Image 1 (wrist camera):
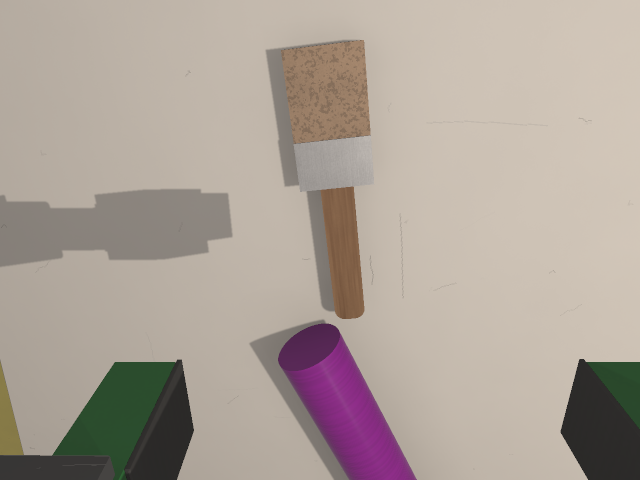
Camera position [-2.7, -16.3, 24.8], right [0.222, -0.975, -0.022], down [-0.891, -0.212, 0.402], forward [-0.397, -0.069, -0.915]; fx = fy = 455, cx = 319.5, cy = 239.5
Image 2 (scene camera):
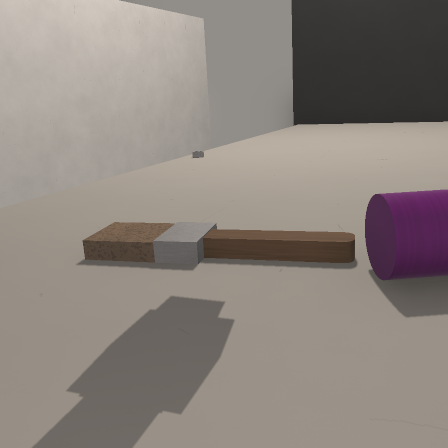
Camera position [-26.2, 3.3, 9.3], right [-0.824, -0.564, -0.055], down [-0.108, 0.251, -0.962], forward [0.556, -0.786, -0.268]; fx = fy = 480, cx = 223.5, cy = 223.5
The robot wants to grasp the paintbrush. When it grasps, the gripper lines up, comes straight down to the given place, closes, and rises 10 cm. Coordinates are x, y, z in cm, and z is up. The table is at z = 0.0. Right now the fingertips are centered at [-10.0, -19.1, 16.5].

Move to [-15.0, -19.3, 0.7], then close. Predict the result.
It's held firmly, and lifts cleanly.

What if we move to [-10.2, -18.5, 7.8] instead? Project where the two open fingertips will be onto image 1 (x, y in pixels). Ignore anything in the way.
[233, 247] and [450, 245]

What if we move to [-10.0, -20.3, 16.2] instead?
[240, 398] and [611, 399]
